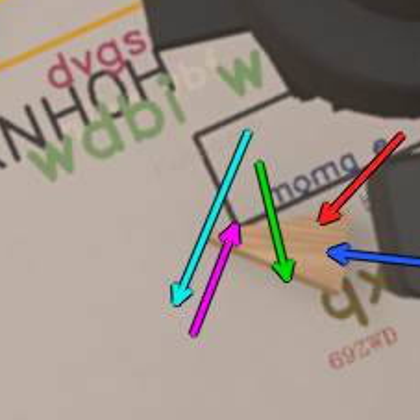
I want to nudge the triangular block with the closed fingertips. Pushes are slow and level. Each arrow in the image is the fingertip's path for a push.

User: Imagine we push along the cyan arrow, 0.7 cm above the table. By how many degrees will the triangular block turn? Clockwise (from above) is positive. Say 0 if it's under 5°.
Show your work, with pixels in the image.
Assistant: The push goes from (247, 132) to (176, 302).
In the image, it goes mostly down.
The center of mass is at (296, 248).
The push's line passes left of the center of mass.
Pushing down, left of the center of mass, turns it counterclockwise.
Answer: -35
